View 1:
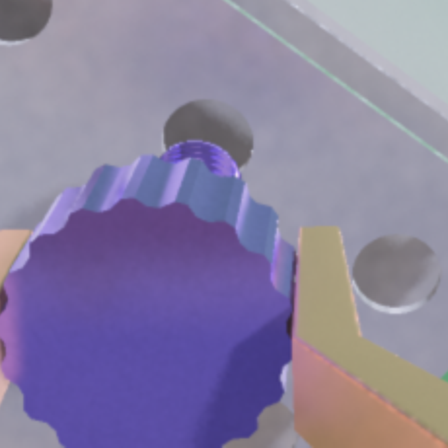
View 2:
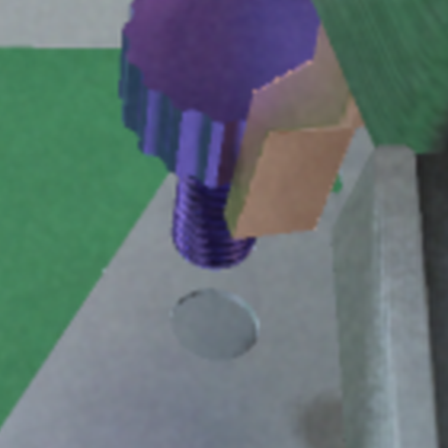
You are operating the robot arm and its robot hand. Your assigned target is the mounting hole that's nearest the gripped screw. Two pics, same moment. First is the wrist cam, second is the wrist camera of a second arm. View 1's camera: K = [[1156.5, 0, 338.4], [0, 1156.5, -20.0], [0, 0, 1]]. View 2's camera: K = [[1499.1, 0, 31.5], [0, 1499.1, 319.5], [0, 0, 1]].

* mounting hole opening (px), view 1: (207, 142)
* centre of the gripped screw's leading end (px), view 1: (196, 182)
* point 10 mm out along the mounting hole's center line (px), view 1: (199, 172)
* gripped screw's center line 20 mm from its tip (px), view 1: (173, 252)
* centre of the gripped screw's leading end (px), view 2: (213, 238)
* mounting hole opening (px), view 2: (215, 323)
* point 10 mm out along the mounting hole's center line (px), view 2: (225, 283)
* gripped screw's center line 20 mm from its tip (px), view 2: (227, 141)
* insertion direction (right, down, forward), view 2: [-0.05, 0.59, 0.81]
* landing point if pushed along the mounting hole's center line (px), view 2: (193, 321)
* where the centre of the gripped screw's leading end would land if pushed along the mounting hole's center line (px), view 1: (212, 121)
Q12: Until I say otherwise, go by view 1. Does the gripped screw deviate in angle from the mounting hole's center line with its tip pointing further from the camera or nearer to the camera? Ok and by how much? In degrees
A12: 3° further
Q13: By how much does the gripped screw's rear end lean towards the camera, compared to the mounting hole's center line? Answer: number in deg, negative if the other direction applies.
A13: 3
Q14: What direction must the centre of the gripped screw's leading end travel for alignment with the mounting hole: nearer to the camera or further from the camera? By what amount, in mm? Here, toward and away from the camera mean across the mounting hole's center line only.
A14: 3.3 mm further
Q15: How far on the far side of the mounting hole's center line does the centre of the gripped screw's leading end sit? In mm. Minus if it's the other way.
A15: -3.3
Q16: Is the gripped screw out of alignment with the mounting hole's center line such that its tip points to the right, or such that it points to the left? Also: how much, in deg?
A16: 1° right
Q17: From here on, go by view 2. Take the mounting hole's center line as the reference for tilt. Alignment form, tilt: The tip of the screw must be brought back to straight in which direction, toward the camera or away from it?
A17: The tip must be brought back 2° toward the camera.
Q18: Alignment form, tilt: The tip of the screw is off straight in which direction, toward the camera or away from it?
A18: The tip is off straight by 2° away from the camera.
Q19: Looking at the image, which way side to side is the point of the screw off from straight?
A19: Right
